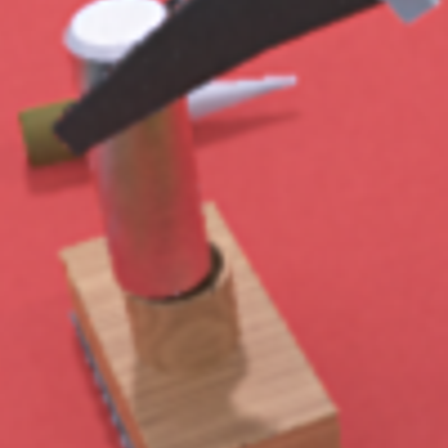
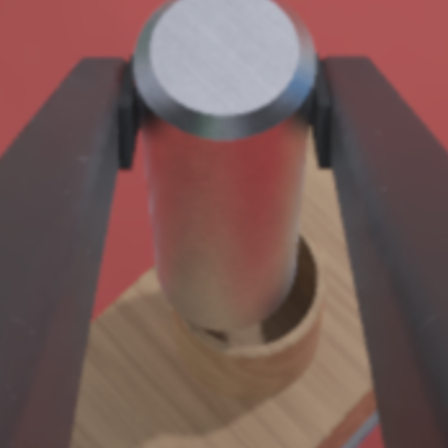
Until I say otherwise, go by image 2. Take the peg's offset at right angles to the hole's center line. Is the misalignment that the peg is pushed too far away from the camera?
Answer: Yes
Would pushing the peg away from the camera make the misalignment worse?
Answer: Yes
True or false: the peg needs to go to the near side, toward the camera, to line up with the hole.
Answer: True
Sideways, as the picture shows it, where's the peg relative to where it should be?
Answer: Too far left
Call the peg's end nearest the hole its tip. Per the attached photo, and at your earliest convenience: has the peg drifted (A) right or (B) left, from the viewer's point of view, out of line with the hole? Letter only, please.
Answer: B
